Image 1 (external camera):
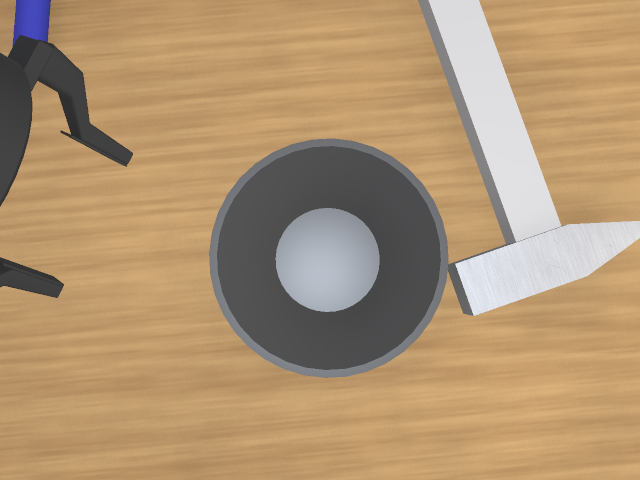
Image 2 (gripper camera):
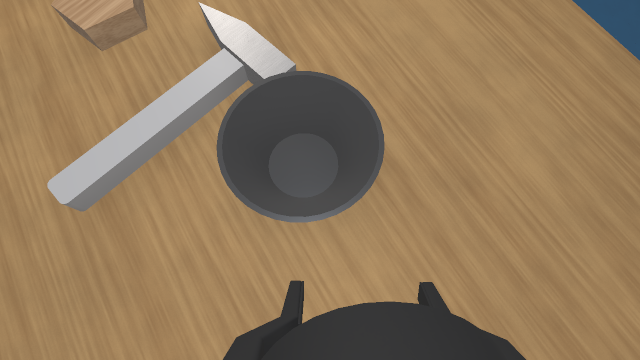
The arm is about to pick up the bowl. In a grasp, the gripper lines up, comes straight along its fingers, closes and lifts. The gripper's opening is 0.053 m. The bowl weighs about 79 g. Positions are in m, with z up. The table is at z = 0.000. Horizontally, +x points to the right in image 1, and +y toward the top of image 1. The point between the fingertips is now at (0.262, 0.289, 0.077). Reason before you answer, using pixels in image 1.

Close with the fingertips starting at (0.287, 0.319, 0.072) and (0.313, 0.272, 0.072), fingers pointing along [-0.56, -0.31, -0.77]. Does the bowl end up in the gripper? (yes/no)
Open fingertips: (156, 150) and (217, 262)
Their height above the table: 0.072 m
Way in: clear.
Between the pads: nothing. They close 0.040 m to the side of it.
Answer: no
